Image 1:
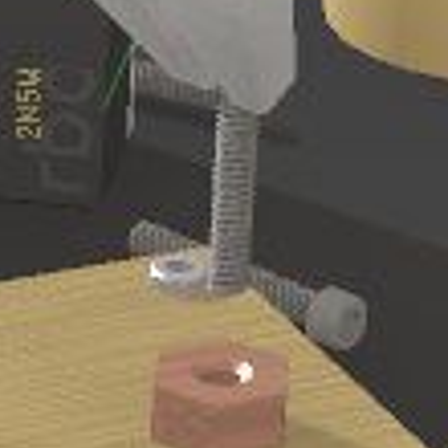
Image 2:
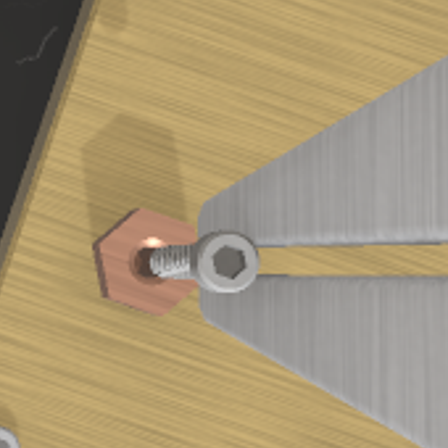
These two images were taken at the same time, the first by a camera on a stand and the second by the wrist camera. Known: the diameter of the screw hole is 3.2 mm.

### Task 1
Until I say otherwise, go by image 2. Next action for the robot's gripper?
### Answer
It's lined up and straight, so slide it straight in.
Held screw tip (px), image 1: (227, 288)
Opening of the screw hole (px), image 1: (221, 371)
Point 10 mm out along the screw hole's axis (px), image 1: (229, 245)
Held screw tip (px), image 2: (164, 262)
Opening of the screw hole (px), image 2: (151, 262)
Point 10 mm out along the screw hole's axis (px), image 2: (173, 261)
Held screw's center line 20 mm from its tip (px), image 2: (218, 261)
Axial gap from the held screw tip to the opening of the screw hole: 6.6 mm
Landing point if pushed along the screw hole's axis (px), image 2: (150, 262)
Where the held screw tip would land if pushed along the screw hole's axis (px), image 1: (222, 371)
